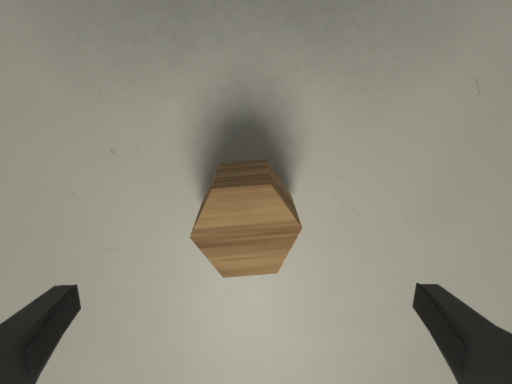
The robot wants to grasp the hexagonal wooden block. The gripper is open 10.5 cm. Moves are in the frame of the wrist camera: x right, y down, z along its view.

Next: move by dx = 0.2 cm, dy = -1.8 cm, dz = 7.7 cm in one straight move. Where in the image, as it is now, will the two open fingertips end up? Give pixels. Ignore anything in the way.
(153, 220) and (355, 220)

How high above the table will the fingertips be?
1.5 cm

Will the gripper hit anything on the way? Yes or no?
No
